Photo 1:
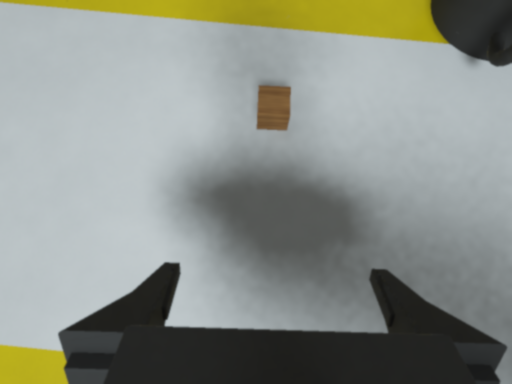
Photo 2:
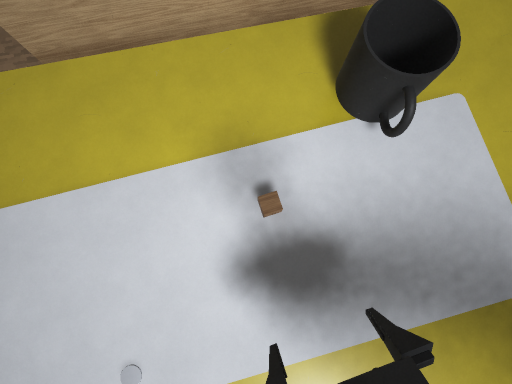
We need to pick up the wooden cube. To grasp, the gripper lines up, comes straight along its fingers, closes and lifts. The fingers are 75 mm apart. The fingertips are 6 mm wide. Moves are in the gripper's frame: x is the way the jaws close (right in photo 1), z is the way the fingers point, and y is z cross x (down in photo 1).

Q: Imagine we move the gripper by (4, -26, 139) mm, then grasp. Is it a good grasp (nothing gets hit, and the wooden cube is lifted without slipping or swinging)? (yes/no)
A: yes

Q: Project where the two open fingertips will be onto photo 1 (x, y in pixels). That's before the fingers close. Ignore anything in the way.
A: (222, 107) and (329, 110)
